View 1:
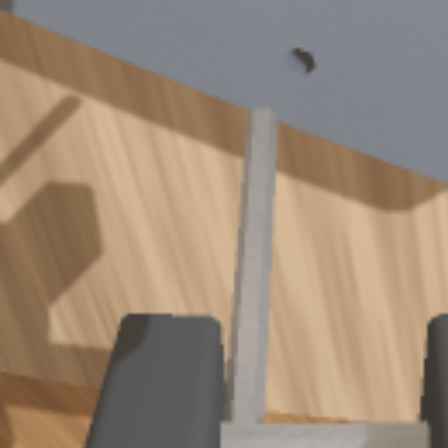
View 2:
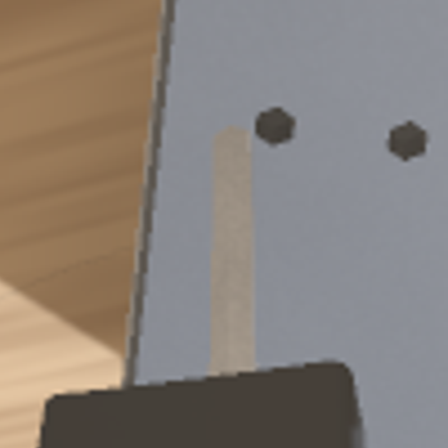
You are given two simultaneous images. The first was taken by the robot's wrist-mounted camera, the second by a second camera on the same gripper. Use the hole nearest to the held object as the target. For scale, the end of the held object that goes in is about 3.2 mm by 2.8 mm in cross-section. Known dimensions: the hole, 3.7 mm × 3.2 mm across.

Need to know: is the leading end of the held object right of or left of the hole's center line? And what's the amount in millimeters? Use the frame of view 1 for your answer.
Left, 1.3 mm
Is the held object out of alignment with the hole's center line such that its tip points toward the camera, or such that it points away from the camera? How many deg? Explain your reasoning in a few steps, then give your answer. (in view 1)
If it were straight, the held object would be seen about 43° from end-on
It's seen about 39° from end-on
Its rear end leans 43 - 39 = 4° toward the camera, so its tip points away from the camera
Final answer: Away, 4°
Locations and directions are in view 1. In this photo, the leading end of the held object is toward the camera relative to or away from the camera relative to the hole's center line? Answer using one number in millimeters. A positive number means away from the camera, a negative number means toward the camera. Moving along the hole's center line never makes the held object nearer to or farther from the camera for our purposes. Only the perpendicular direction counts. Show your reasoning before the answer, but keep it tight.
View 1: tip at x=262, y=117, hole at x=299, y=61
View 2: tip at x=233, y=139, hole at x=275, y=126
Let g be the gap along the axis, d the offset away from view 1's camera, and s the offset to the right in view 1
s ≈ -1.3 mm
In view 1 it looks 6.8 mm out along the axis: 0.63 g + 0.77 d + 0.01 s = 6.8
In view 2 it looks -3.1 mm across the axis (right is positive): -0.99 d - 0.1 s = -3.1
Solving: g = 6.8 mm, d = 3.3 mm
Final answer: 3.3
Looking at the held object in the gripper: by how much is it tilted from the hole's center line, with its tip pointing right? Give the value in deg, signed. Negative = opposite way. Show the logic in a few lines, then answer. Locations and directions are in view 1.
Tip at x=262, y=117
30 mm back along its center line: x=249, y=339
If it were straight, that would be at x=169, y=331
The difference has a component of 75.7 px right
At about 11.86 px/mm, that's 75.7 / 11.86 = 6.4 mm
Its rear end leans asin(6.4 / 30) = 12° that way, so its tip points left
Final answer: -12
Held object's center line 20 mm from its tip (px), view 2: x=233, y=317
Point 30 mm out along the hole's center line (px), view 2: x=263, y=313
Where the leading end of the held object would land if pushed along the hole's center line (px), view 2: x=237, y=105
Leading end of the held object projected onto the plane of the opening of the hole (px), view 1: x=279, y=78
